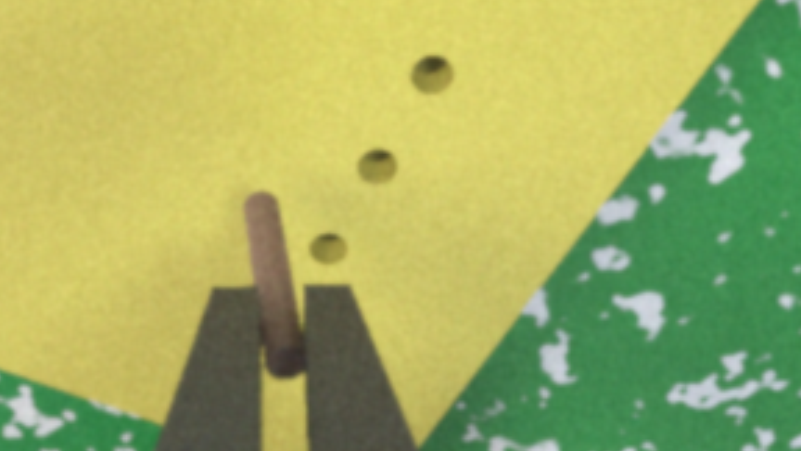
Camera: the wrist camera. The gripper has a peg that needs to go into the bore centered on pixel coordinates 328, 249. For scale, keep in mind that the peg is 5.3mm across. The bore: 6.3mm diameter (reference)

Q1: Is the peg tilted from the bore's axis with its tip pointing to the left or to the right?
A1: left

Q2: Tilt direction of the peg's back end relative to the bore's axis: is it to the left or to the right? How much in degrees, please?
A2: right, 7 degrees

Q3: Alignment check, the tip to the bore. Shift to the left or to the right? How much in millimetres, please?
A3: right, 11 mm

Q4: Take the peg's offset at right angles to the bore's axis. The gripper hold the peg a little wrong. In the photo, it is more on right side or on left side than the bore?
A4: Left side

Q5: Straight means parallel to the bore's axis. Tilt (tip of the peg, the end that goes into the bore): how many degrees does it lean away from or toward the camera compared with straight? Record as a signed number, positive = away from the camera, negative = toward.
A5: 2°

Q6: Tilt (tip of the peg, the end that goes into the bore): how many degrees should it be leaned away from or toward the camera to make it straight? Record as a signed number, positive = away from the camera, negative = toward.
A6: -2°

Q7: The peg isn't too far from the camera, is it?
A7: No, it isn't.

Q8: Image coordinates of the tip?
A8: (261, 206)

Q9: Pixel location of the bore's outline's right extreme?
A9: (347, 249)

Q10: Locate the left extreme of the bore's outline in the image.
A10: (309, 248)

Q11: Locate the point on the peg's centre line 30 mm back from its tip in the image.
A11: (280, 329)

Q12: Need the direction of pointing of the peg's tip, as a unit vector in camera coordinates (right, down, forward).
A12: [-0.08, -0.59, 0.81]

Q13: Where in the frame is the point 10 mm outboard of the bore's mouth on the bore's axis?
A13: (328, 286)

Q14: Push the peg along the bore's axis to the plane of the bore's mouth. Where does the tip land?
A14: (264, 166)

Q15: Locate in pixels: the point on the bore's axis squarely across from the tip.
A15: (328, 291)

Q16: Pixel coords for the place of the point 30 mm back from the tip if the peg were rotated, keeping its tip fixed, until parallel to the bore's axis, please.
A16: (251, 337)
